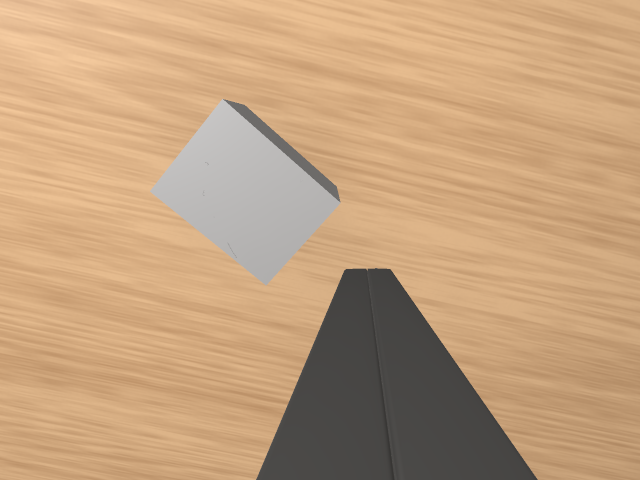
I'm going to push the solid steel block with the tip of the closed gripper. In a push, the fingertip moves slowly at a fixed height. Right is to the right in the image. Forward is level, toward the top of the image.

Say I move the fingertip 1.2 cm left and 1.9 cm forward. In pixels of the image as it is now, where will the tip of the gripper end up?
(316, 201)

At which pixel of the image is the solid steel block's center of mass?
(254, 188)

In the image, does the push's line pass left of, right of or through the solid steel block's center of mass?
Right of it

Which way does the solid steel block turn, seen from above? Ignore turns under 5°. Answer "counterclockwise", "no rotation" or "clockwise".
counterclockwise

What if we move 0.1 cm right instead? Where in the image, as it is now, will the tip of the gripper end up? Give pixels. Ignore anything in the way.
(369, 281)

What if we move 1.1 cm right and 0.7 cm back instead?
(410, 308)
